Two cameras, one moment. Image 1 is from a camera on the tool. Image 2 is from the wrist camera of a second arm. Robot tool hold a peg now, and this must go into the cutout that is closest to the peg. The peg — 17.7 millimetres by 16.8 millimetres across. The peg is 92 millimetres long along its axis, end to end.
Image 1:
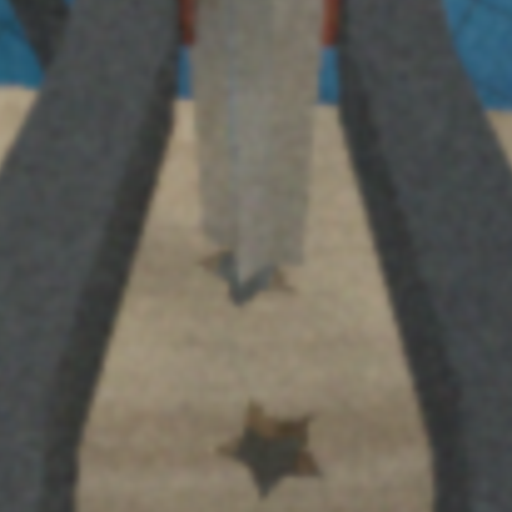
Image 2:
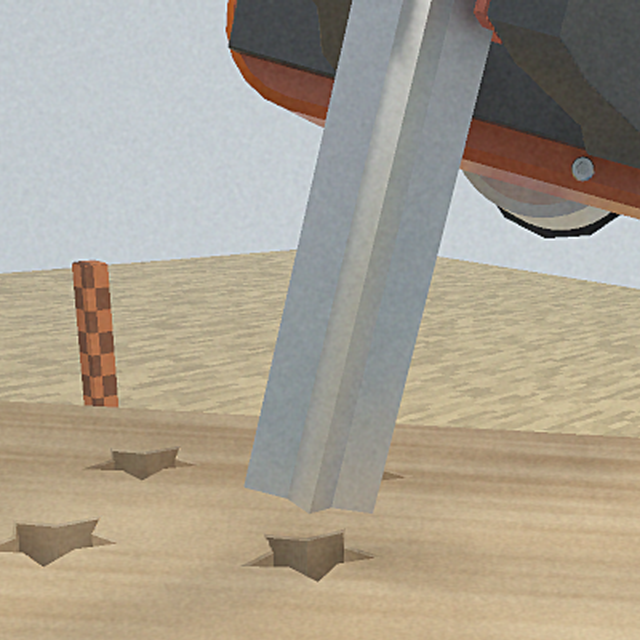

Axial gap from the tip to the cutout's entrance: 9 mm
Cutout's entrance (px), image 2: (310, 552)
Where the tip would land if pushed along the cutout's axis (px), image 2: (310, 552)
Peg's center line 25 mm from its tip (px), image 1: (258, 165)
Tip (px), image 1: (257, 238)
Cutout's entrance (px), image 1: (248, 265)
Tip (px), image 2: (309, 495)
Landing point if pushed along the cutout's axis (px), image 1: (248, 265)
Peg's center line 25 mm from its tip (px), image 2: (350, 321)

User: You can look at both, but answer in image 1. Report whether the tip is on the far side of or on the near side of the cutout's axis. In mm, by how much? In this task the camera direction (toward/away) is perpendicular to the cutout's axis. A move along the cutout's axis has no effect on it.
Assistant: 0 mm

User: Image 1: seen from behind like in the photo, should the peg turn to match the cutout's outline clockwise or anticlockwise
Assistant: anticlockwise

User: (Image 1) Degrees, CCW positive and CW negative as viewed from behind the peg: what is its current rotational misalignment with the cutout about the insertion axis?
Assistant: -6°

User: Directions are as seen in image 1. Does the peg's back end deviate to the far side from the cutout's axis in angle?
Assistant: No
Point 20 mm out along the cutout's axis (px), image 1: (271, 199)
